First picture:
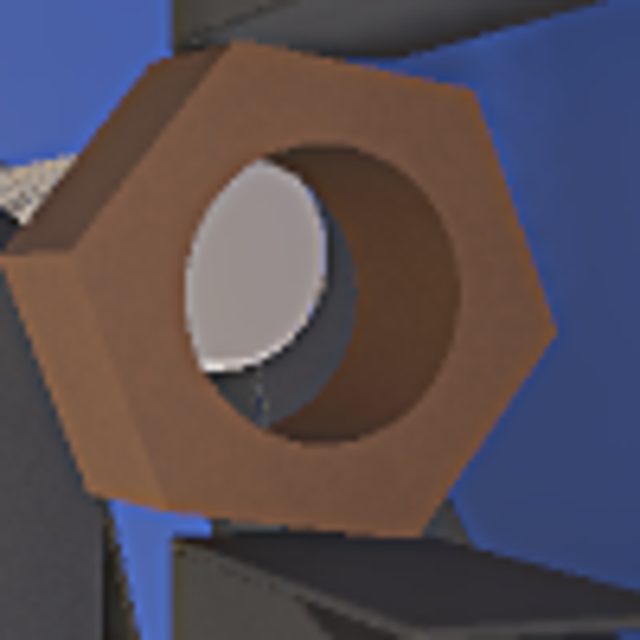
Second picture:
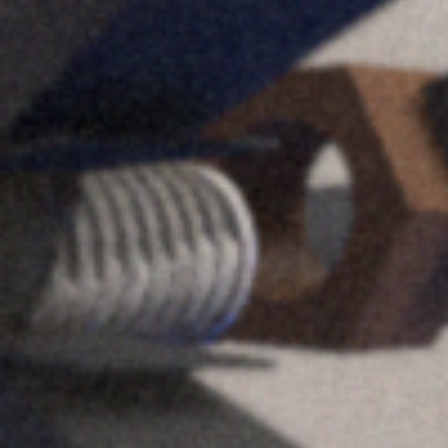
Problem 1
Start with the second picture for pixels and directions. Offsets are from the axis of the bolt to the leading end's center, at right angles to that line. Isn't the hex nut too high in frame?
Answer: Yes
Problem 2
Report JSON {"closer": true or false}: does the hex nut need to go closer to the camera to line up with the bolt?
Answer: {"closer": false}
